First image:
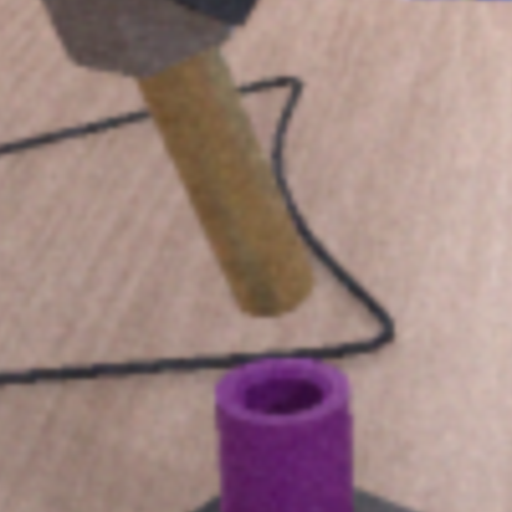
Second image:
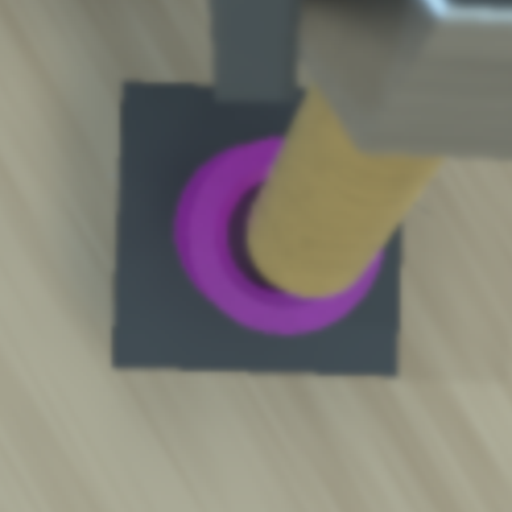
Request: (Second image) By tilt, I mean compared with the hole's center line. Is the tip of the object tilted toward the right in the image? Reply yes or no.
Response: no
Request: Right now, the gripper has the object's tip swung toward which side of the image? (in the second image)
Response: Left
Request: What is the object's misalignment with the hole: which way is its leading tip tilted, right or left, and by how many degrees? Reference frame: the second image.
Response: Left, 4 degrees
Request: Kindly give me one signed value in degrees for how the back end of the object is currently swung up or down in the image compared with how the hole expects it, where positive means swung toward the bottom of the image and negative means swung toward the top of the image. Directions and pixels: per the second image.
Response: -21°
